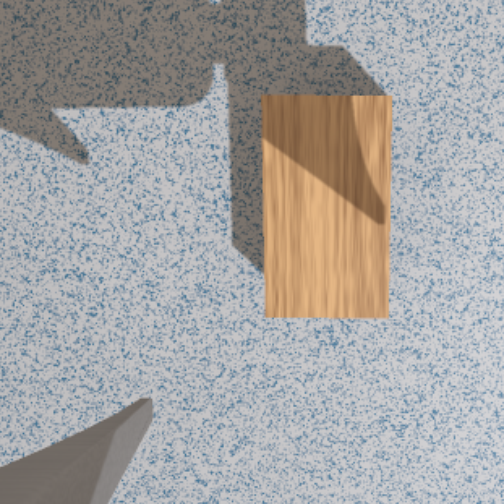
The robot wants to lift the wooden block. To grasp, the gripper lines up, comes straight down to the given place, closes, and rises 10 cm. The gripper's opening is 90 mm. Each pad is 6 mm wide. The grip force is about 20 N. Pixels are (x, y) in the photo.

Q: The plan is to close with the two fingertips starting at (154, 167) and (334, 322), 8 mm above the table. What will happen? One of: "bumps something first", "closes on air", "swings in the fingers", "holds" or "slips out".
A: slips out
